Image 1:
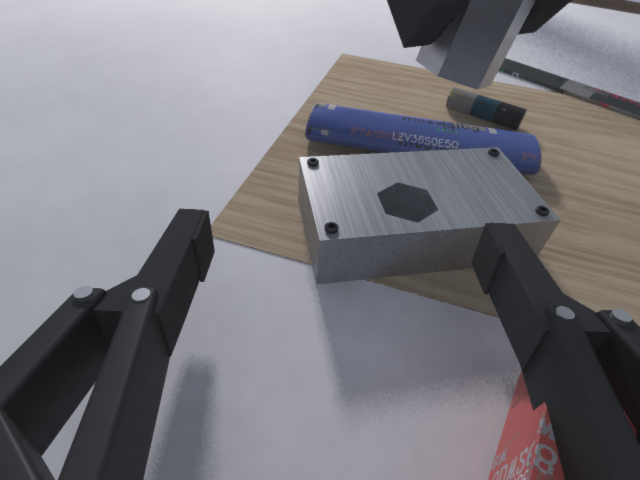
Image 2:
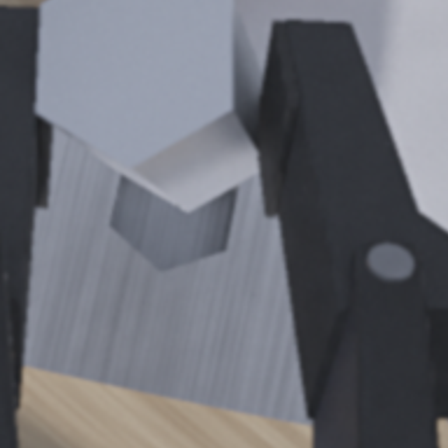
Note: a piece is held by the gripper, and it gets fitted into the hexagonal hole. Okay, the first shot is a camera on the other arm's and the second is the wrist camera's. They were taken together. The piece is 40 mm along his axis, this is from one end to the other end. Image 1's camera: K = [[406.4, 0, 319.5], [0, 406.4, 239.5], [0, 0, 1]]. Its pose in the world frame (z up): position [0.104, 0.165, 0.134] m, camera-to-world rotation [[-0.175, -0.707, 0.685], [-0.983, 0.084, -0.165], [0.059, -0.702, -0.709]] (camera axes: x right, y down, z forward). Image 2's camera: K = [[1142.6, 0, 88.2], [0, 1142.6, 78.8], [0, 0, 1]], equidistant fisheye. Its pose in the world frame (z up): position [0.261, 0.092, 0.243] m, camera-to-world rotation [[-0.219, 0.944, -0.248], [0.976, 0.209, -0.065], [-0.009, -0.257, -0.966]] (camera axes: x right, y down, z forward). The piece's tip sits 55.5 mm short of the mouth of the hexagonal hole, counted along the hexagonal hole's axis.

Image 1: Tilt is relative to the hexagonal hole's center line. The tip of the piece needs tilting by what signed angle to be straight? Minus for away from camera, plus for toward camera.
-10°
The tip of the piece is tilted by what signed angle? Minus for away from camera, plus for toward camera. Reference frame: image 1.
+10°
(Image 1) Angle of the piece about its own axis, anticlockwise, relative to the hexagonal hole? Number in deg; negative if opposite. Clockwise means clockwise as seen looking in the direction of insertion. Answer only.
10
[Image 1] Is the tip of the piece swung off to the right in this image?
No.
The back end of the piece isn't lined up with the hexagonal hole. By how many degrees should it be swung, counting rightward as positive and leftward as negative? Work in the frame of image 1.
-9°
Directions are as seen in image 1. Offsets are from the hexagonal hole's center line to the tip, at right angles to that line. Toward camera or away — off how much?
2 mm toward the camera.
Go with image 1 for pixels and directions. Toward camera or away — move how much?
2 mm away from the camera.
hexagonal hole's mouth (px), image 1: (407, 201)
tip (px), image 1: (453, 73)
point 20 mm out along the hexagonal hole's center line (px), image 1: (418, 161)
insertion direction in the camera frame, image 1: [-0.06, 0.70, 0.71]
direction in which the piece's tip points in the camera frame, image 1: [-0.26, 0.75, 0.61]
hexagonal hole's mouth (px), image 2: (175, 205)
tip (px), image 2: (189, 124)
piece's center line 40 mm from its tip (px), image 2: (134, 55)
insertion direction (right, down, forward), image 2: [0.01, 0.26, 0.97]
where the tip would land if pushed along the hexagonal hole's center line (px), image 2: (167, 187)
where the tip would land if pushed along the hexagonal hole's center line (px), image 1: (414, 205)
